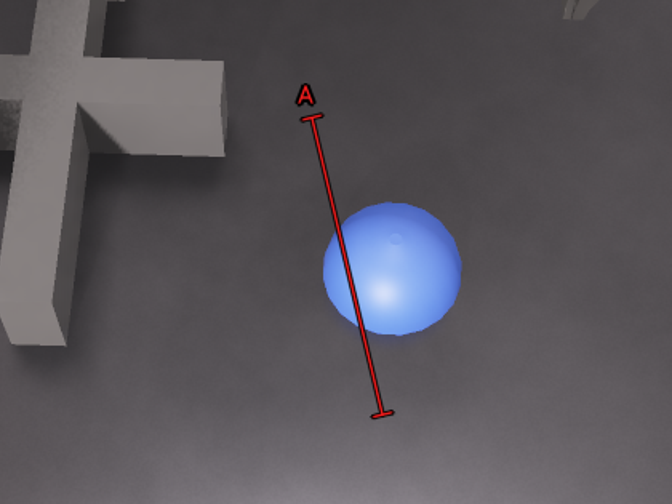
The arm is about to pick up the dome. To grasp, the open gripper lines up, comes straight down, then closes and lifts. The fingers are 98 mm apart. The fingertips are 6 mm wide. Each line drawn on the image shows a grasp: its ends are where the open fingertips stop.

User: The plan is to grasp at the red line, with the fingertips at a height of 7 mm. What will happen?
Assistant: It slips out of the fingers as they lift.
